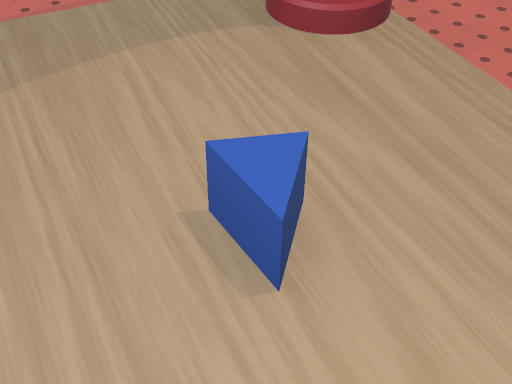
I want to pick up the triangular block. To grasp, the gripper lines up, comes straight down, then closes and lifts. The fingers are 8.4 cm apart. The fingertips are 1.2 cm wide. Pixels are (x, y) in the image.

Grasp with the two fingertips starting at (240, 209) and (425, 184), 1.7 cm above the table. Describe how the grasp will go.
A finger hits the triangular block on the way in.
